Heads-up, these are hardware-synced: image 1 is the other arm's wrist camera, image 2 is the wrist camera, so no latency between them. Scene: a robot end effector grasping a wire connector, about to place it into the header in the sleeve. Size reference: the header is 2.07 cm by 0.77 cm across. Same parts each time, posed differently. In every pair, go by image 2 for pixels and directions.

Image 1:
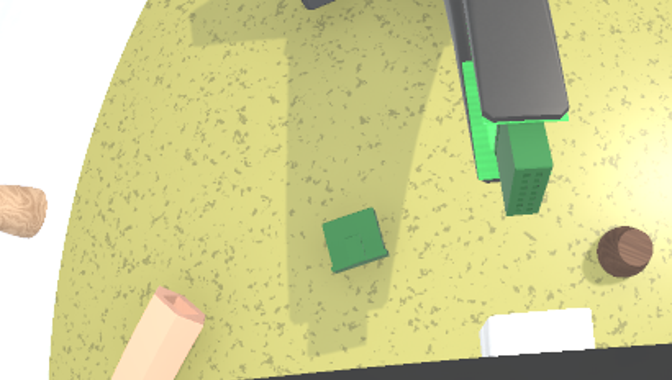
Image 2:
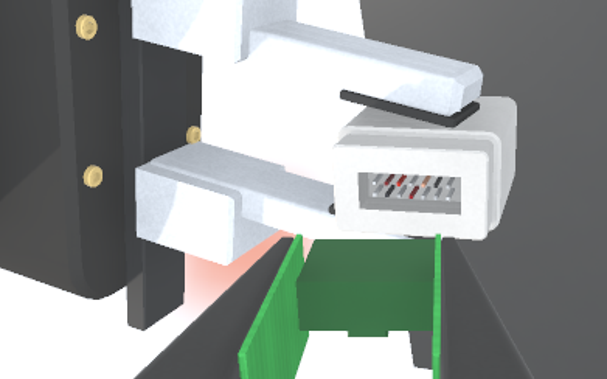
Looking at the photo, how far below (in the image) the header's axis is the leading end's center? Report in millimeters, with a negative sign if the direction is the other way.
3
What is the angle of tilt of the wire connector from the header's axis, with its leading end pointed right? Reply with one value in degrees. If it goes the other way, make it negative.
-10
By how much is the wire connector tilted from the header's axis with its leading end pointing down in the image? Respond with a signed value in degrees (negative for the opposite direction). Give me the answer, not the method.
2

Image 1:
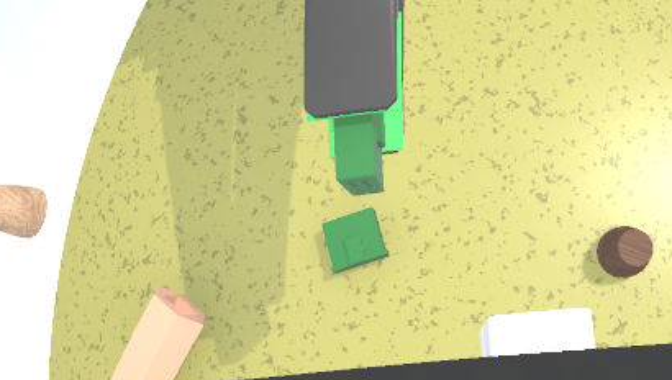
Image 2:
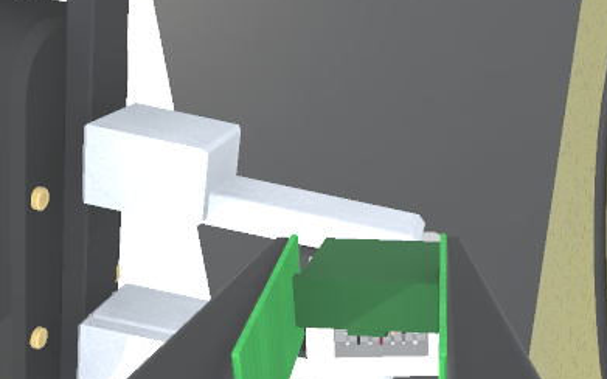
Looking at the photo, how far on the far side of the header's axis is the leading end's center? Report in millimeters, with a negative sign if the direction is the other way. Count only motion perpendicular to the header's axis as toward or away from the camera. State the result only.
-31
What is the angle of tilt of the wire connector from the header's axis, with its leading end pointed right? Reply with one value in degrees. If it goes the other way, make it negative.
11
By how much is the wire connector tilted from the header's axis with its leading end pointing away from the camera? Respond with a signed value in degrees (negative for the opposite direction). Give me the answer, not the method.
1

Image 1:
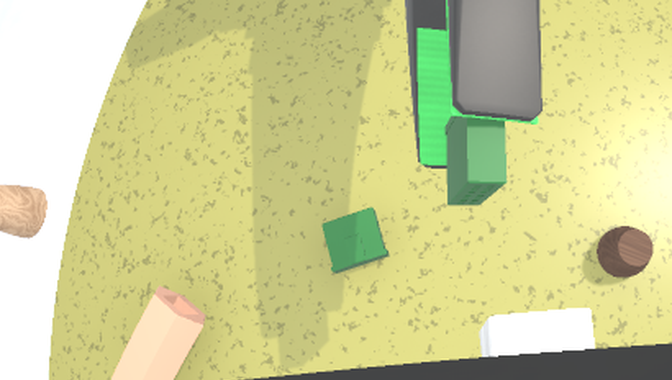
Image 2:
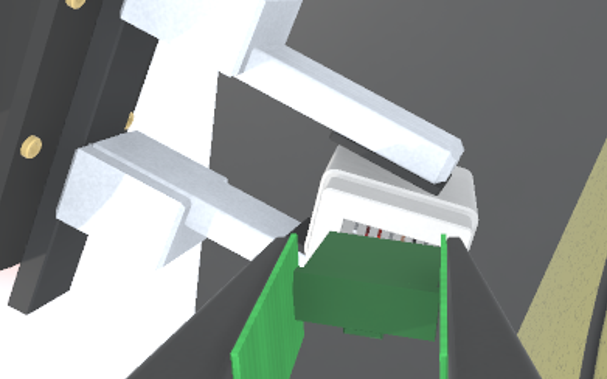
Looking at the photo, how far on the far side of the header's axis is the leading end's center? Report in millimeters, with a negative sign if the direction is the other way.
-8
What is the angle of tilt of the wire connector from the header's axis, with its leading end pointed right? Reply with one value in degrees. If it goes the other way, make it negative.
7
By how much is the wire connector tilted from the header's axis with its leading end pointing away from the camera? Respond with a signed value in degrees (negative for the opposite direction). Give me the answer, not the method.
-2

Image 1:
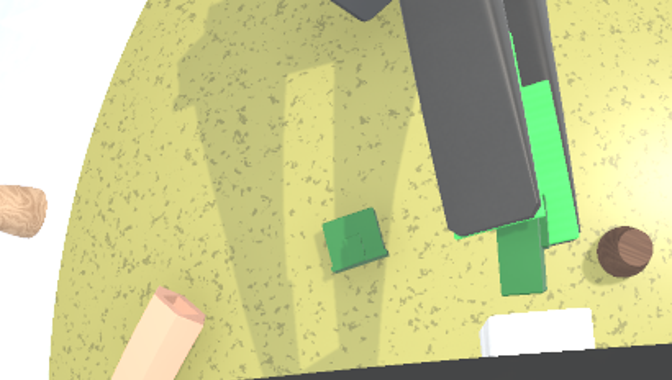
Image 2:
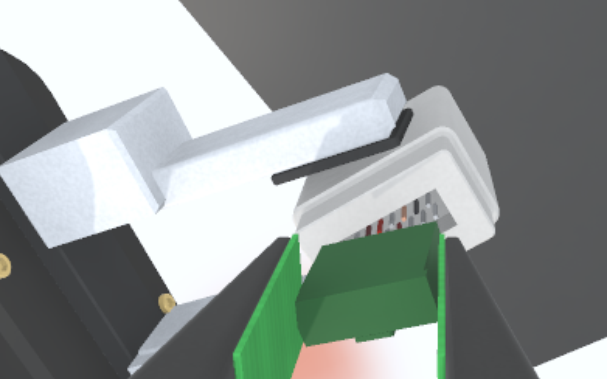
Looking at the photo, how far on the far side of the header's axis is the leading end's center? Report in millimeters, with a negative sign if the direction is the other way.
1
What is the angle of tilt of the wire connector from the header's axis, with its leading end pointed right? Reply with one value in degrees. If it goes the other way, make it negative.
7
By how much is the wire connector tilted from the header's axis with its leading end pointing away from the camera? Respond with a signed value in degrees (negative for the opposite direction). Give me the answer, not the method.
-5

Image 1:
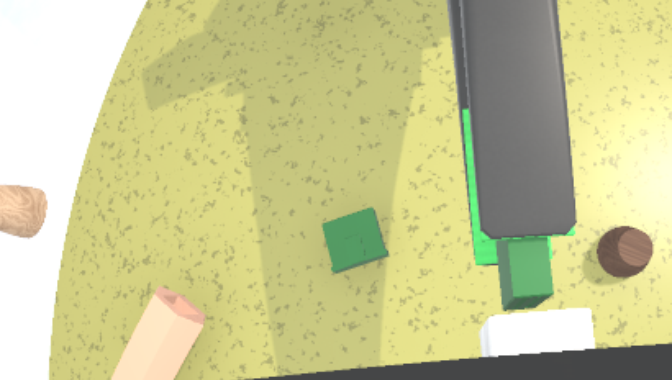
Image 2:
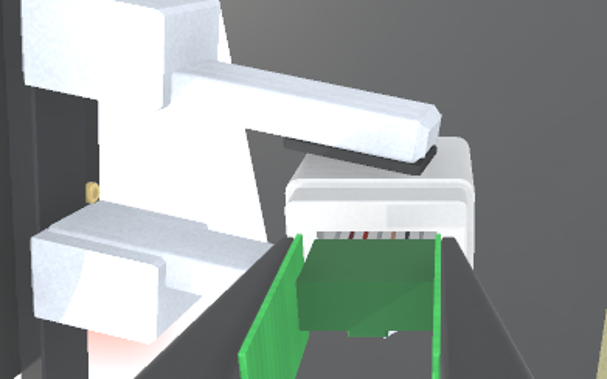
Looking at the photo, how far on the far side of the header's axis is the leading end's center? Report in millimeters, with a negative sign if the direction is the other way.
0
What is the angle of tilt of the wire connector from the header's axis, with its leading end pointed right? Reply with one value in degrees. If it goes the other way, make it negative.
0
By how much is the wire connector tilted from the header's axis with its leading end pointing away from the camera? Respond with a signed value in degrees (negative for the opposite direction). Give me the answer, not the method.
0

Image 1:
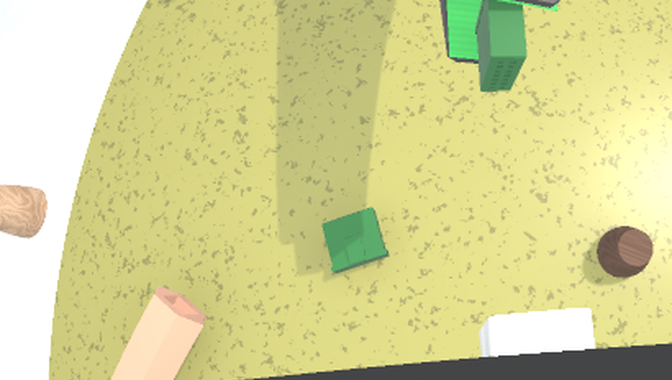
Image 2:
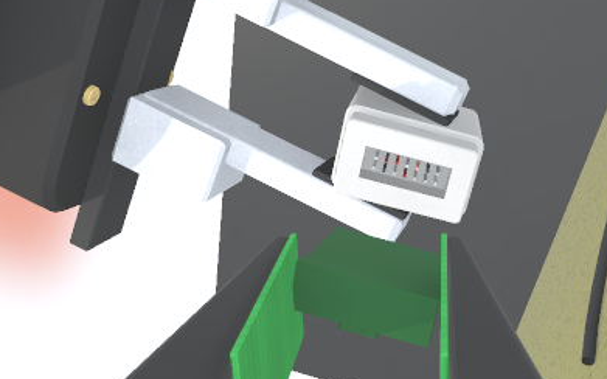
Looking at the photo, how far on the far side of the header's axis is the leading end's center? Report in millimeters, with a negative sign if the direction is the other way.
0
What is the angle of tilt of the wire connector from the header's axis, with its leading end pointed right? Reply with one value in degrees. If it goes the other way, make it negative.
10
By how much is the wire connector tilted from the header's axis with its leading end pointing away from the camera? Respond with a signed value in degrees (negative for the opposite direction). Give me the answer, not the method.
0
